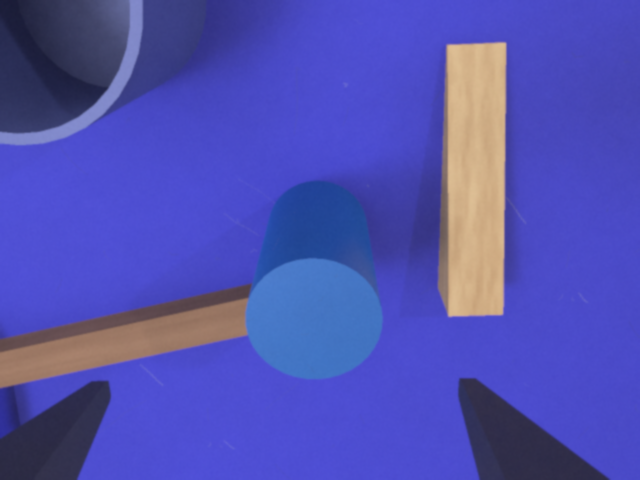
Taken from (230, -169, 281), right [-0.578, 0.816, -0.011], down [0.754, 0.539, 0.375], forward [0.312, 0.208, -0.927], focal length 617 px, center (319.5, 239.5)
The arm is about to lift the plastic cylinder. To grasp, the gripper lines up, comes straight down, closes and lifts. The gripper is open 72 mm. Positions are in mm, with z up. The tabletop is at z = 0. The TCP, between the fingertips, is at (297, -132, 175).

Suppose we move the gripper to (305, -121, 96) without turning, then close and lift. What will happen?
The fingers miss it, and close on air.

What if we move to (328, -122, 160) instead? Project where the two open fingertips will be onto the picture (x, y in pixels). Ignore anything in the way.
(104, 456) and (394, 455)

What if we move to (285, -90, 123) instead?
(314, 325) and (561, 323)

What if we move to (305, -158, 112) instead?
(89, 238) and (331, 235)

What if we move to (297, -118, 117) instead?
(213, 295) and (455, 292)

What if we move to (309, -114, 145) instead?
(184, 385) and (457, 383)

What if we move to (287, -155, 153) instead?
(72, 252) and (388, 248)

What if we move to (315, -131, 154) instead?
(107, 389) and (397, 387)
